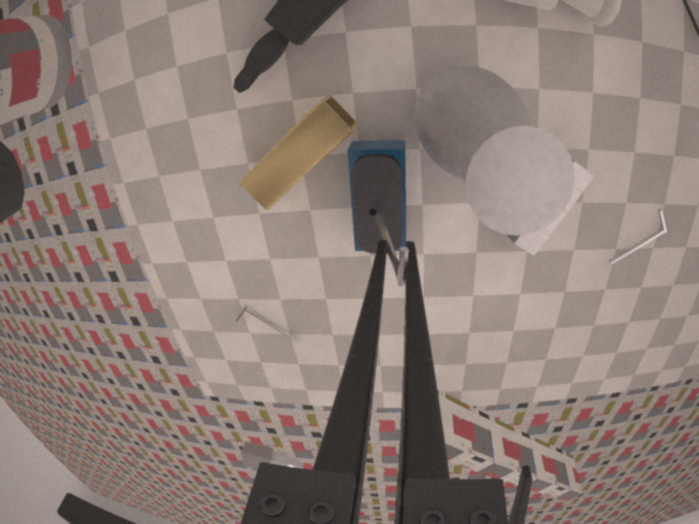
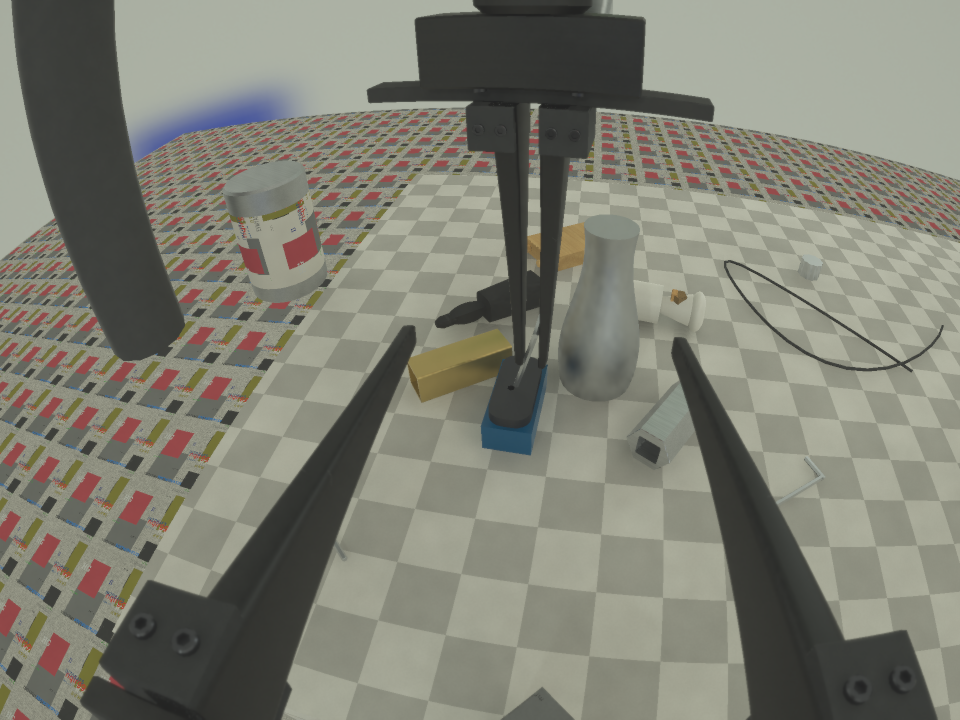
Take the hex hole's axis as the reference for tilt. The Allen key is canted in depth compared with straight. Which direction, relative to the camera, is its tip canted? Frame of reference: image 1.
Toward the camera
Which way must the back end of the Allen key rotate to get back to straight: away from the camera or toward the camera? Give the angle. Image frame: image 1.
Toward the camera, 7.2°
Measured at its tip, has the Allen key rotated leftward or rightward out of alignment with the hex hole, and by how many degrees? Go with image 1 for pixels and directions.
Leftward, 16.0°
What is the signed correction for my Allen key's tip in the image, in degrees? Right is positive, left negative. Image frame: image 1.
16.0°
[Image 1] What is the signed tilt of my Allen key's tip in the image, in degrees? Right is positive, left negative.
-16.0°
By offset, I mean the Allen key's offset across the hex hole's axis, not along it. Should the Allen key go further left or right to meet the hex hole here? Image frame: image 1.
left
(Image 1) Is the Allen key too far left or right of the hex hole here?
right
